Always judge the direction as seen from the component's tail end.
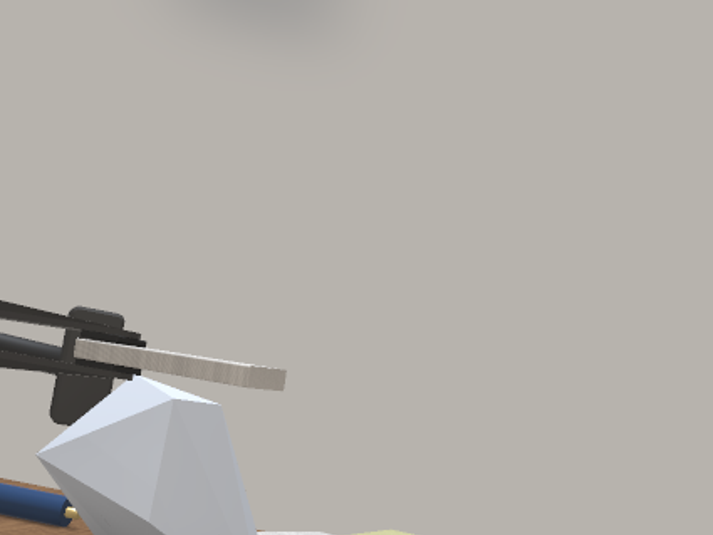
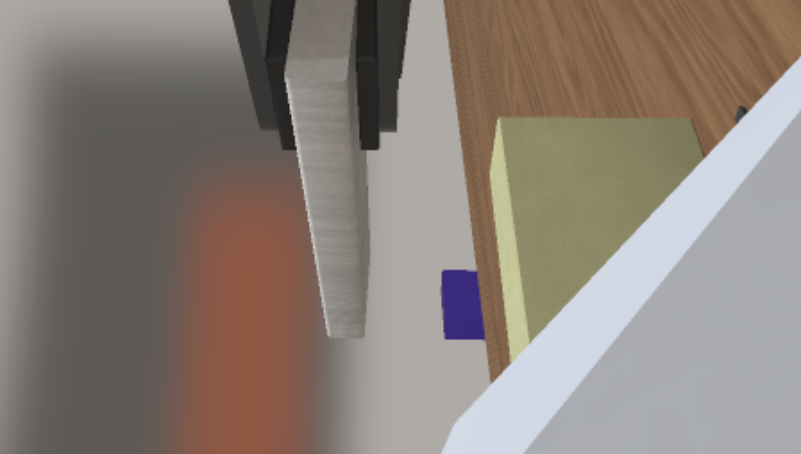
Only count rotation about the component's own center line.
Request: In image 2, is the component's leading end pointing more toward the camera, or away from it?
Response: away
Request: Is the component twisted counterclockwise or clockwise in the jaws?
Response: clockwise
